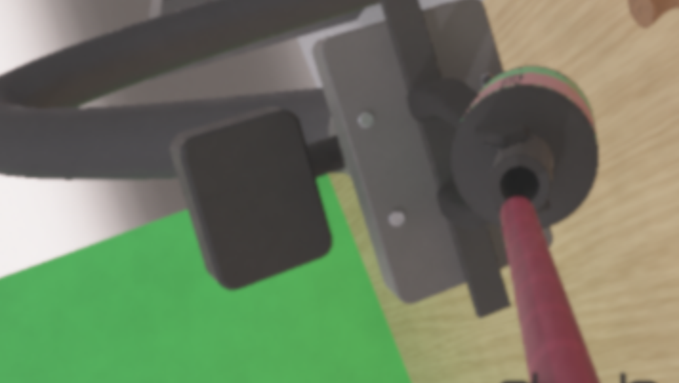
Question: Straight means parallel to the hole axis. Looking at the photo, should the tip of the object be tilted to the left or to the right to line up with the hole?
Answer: To the right.
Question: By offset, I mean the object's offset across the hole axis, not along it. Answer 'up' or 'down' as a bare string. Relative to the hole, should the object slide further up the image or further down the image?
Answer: up
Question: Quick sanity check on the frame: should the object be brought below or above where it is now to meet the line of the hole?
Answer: Above
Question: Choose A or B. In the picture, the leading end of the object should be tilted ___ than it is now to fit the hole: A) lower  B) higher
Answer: B
